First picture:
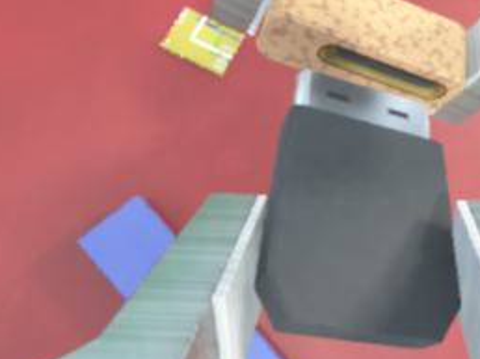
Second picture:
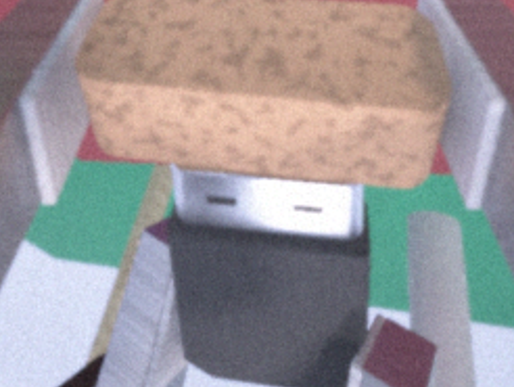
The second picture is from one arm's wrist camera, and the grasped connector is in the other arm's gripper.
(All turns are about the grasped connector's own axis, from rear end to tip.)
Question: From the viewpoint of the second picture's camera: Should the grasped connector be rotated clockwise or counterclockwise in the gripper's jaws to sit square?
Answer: clockwise
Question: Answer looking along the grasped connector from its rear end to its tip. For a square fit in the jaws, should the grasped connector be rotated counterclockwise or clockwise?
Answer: counterclockwise
